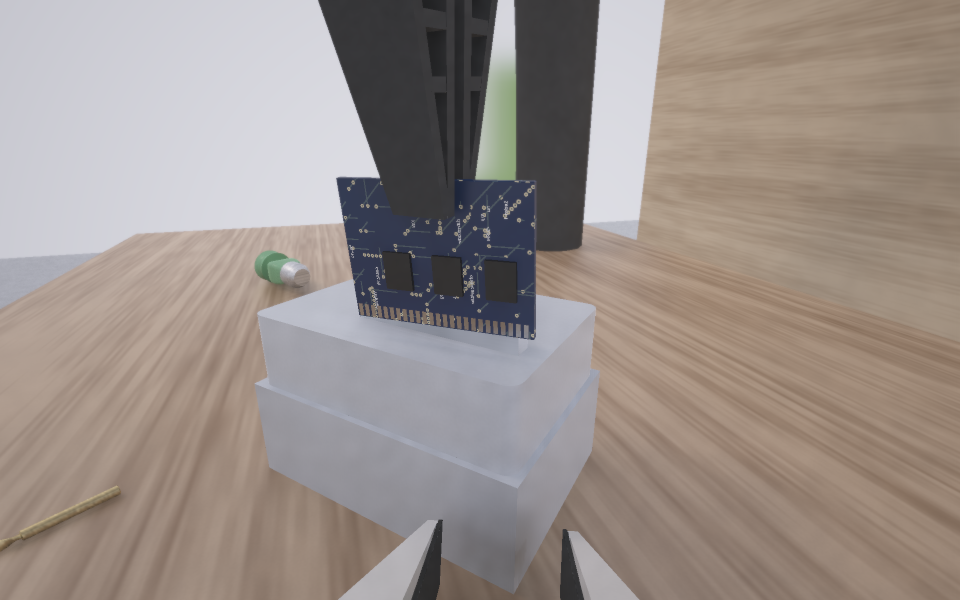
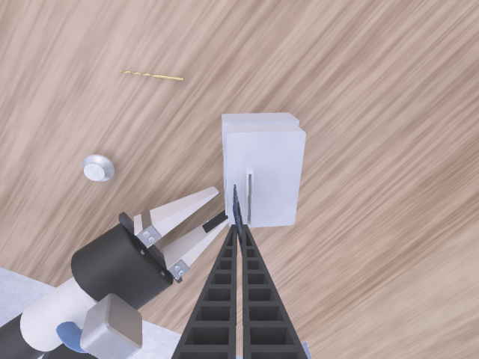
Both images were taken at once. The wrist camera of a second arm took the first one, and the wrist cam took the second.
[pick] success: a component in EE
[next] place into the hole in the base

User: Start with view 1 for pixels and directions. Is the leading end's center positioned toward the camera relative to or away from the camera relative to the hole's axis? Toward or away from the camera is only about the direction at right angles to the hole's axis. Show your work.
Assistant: View 1: leading end at [441, 325], hole at [436, 312]
View 2: leading end at [239, 209], hole at [249, 200]
Let g be the gap along the axis, d the offset away from view 1's camera, and s the offset to the right in view 1
s ≈ 1.2 mm
In view 1 it looks -3.8 mm out along the axis: 0.94 g + 0.35 d = -3.8
In view 2 it looks -10.7 mm across the axis (right is positive): 0.93 d + 0.38 s = -10.7
Solving: g = 0.4 mm, d = -12.0 mm
Answer: toward

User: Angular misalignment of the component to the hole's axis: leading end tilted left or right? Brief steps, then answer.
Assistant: Leading end at [441, 325]
20 mm back along its center line: [435, 254]
If it were straight, that would be at [439, 252]
The difference has a component of 4.6 px left
At about 4.0 px/mm, that's 4.6 / 4.0 = 1.2 mm
Its rear end leans asin(1.2 / 20) = 3° that way, so its leading end points right
Answer: right

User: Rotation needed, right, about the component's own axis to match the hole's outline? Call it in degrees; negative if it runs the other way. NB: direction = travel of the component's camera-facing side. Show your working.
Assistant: Across its leading end, its midline runs from [362, 314] to [532, 338]
Matched to the hole, that would run from [371, 309] to [527, 346]
So it's rolled about 9° right
Answer: -9

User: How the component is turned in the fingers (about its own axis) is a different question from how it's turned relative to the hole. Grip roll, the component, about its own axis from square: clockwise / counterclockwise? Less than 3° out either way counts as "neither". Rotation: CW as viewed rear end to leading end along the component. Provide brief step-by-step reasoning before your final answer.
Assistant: Across its leading end, its midline runs from [362, 314] to [532, 338]
Square in the fingers, that would run from [371, 309] to [527, 346]
So it's rolled about 9° counterclockwise
Answer: counterclockwise

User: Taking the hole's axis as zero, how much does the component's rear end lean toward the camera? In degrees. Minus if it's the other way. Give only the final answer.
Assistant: 5

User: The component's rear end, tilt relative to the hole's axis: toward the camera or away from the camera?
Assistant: toward

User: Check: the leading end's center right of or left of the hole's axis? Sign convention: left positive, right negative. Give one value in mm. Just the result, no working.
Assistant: -1.2
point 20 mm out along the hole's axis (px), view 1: [434, 244]
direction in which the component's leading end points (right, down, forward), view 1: [0.05, 0.91, 0.41]
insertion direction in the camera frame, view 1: [0.00, 0.94, 0.33]
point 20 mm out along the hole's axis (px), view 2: [252, 213]
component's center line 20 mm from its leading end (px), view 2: [239, 223]
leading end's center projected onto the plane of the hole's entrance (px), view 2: [239, 208]
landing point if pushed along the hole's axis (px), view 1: [441, 327]

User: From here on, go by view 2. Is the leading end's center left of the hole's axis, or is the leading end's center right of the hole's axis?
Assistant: left

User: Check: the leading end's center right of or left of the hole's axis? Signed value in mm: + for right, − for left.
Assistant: -10.4
